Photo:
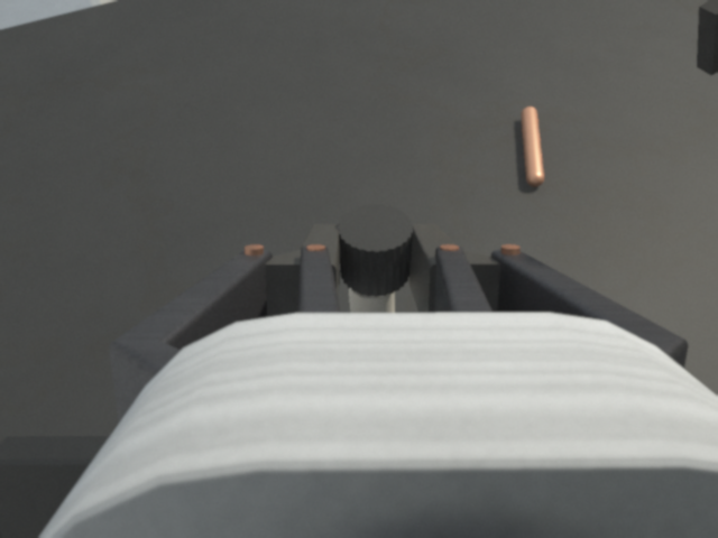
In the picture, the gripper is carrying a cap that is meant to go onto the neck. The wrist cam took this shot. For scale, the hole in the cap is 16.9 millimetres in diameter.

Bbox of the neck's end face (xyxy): [348, 262, 394, 298]
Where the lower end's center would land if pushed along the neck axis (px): [375, 280]
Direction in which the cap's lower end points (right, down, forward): [0.02, 0.73, 0.69]
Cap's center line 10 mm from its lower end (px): [375, 248]
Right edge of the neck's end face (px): [394, 279]
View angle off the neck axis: 39°
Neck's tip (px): [371, 280]
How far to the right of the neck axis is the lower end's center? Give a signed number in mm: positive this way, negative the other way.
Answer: 1.3
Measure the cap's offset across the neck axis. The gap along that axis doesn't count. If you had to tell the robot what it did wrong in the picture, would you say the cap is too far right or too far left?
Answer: I'd say it's too far right.
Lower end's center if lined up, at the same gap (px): [370, 271]
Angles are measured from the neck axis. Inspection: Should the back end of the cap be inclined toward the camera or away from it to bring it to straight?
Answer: The back end should be inclined 6° toward the camera.
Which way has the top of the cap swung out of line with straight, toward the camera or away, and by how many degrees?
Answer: Away from the camera, 6°
